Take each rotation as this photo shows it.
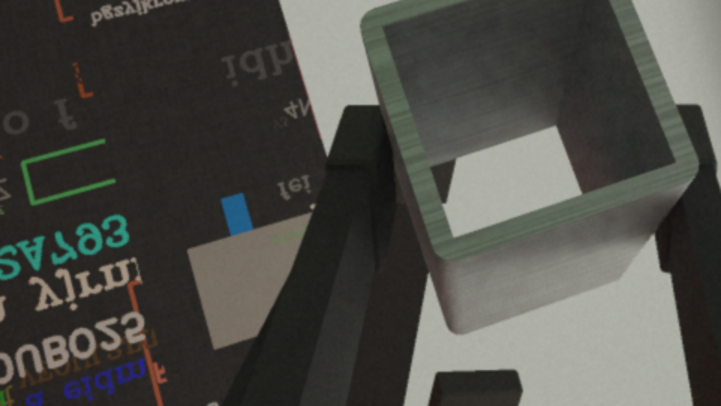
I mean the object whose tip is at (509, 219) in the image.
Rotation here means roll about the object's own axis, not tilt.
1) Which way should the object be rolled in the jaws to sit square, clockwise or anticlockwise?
Clockwise
